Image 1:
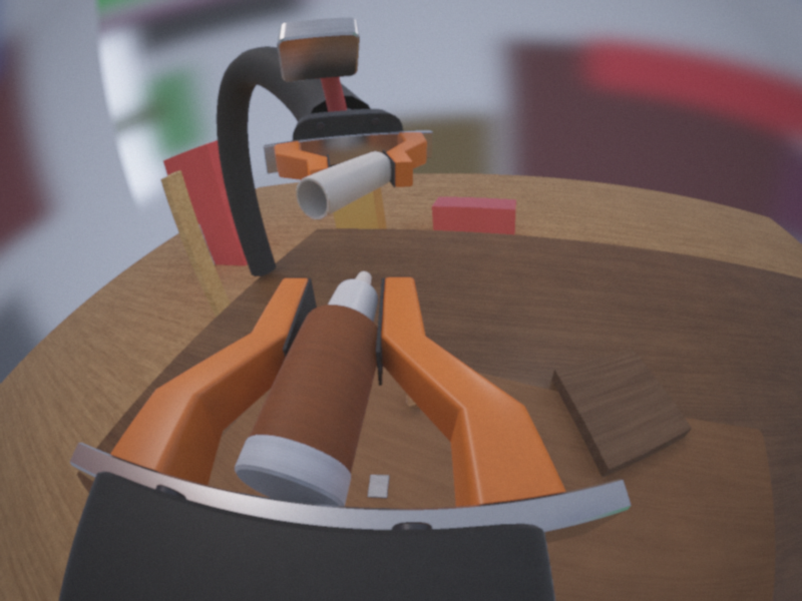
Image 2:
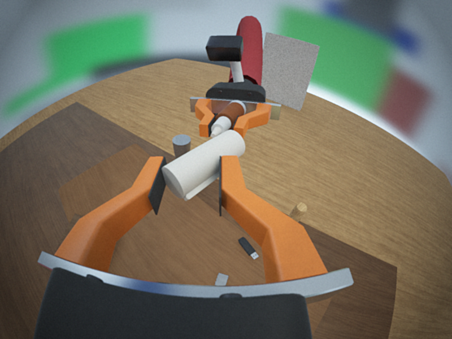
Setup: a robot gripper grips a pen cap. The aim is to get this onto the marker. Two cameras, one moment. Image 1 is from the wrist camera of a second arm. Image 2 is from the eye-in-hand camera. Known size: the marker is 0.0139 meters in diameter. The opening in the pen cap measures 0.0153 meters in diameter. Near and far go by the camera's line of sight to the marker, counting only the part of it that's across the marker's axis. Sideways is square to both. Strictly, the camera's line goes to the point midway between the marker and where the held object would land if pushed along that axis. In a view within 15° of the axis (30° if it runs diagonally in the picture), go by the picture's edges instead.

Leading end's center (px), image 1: (311, 199)
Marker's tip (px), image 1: (364, 277)
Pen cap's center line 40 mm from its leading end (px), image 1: (369, 172)
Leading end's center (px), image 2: (233, 143)
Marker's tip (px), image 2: (213, 135)
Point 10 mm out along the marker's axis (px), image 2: (208, 141)
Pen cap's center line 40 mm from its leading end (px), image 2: (183, 175)
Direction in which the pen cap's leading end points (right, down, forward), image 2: [0.65, -0.48, 0.58]
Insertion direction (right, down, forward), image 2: [0.34, -0.59, 0.73]
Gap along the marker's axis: 28.7 mm
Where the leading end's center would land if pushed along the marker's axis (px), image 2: (245, 124)
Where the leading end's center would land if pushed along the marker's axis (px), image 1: (279, 232)
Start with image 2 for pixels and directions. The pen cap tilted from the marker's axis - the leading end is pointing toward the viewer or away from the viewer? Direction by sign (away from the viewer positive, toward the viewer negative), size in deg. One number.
-12
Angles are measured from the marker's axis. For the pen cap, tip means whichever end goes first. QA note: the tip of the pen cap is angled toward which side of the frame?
Right
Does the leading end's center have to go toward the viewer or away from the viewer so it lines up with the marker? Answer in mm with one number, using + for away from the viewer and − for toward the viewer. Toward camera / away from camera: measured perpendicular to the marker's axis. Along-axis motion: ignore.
26.6
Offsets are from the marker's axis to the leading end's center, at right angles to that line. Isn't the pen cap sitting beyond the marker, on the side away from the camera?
No
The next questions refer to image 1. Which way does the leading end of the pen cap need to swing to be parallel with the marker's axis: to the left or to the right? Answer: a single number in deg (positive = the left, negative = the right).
-17
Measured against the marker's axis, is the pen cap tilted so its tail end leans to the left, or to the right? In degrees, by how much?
Right, 17°
